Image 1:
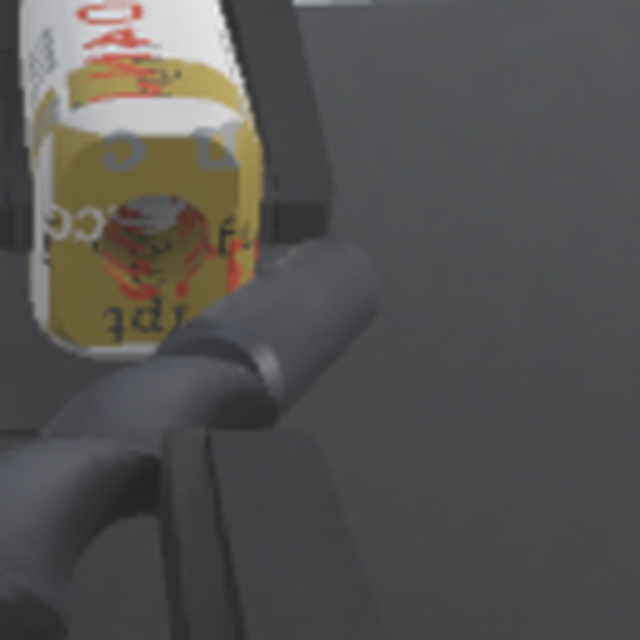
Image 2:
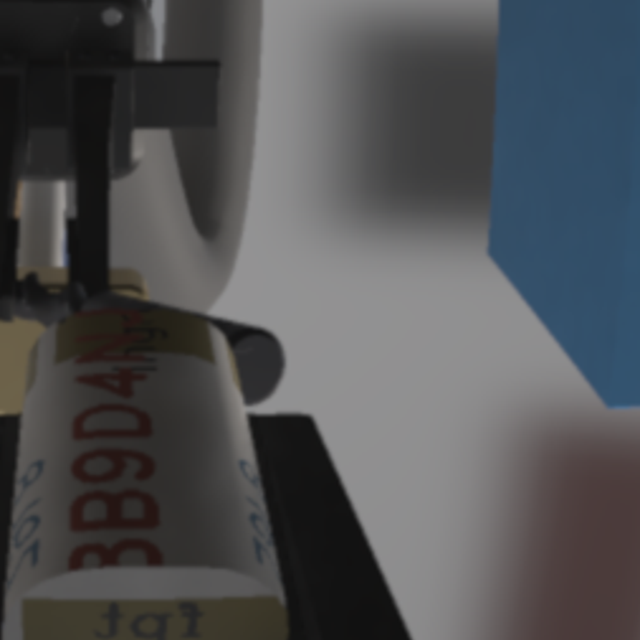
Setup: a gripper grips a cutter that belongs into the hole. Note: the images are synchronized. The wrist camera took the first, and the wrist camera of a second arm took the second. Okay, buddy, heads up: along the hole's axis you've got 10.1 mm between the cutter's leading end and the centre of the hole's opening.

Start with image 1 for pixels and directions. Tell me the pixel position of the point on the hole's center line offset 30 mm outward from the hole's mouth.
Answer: (191, 442)
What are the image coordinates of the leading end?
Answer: (329, 289)
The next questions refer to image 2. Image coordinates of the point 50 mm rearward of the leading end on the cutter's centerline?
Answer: (93, 317)
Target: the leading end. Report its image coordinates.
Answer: (254, 367)
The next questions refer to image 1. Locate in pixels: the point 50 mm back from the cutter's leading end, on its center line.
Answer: (192, 406)
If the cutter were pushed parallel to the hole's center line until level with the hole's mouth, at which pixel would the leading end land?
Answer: (310, 229)
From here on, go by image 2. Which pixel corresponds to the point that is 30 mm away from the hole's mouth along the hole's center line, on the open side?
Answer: (124, 275)
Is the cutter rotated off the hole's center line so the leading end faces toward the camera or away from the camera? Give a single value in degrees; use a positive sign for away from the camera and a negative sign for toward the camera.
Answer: -20
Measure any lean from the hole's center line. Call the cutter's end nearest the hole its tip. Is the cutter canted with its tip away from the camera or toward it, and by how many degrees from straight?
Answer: Tip toward the camera, 20°
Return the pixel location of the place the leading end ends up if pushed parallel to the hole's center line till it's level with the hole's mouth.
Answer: (267, 420)
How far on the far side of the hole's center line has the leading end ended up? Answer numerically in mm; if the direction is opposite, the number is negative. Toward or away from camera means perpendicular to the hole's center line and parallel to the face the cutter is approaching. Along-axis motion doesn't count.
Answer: 3.5
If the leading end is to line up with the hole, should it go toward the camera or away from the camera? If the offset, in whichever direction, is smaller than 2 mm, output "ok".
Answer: toward
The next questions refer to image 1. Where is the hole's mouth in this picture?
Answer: (155, 242)
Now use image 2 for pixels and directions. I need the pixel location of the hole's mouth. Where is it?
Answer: (133, 415)
